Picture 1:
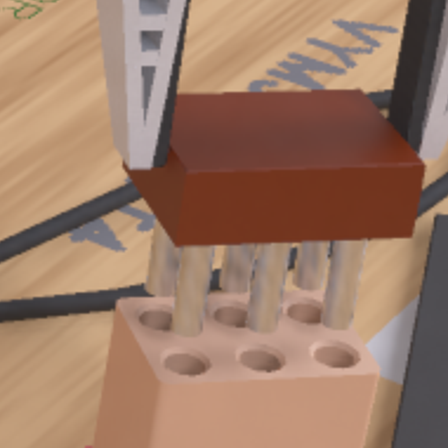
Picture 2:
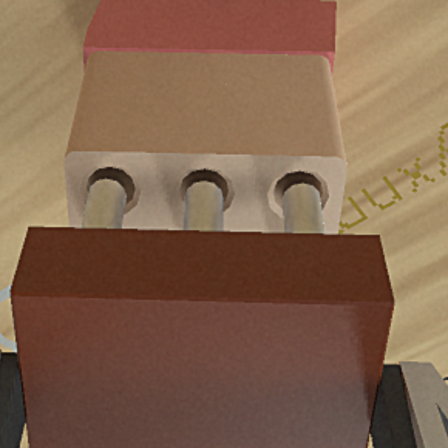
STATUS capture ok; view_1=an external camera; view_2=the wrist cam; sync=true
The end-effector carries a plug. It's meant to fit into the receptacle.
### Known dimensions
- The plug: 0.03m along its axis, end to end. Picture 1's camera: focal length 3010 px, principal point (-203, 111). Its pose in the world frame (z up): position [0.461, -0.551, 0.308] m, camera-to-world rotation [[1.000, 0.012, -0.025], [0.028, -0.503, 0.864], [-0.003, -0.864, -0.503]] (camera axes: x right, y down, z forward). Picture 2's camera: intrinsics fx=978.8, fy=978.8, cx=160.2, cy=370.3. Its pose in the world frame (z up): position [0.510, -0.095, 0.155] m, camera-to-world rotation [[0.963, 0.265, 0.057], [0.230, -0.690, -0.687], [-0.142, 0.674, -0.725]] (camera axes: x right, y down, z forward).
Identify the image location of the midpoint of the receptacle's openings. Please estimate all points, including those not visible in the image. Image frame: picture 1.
(247, 335)
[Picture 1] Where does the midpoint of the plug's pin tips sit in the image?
(247, 306)
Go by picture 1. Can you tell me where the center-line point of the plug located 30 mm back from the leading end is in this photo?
(276, 130)
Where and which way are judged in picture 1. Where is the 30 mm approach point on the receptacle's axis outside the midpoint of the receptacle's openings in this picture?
(279, 165)
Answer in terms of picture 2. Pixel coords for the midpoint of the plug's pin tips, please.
(202, 239)
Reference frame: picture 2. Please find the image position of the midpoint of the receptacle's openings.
(202, 232)
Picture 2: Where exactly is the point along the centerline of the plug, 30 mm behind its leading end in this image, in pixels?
(197, 394)
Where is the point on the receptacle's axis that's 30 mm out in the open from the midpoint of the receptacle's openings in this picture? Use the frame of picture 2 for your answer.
(197, 389)
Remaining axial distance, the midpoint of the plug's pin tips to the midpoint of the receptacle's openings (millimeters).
4.2 mm
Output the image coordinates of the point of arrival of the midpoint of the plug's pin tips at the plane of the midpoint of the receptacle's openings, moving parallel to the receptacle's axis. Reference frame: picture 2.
(203, 220)
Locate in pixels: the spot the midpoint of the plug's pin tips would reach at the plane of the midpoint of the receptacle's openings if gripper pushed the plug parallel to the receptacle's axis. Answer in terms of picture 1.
(243, 328)
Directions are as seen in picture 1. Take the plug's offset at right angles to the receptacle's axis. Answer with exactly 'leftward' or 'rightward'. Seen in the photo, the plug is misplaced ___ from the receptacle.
leftward
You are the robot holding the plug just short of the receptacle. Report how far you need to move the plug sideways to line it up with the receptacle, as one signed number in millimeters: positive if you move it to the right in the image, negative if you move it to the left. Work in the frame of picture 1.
+0.7 mm
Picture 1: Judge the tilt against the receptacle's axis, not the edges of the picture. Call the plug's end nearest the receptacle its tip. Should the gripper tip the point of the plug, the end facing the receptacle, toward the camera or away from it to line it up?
Away from it
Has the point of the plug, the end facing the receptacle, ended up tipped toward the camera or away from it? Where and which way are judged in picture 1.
Toward the camera
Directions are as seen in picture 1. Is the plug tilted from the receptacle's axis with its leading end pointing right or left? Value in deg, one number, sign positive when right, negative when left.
1
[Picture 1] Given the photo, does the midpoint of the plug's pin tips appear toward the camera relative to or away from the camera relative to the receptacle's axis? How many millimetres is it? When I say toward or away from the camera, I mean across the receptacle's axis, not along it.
away, 1.6 mm
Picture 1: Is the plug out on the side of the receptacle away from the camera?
Yes
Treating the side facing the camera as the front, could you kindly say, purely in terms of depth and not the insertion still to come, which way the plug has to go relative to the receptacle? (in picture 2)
Toward the back
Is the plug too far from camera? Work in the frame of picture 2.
No
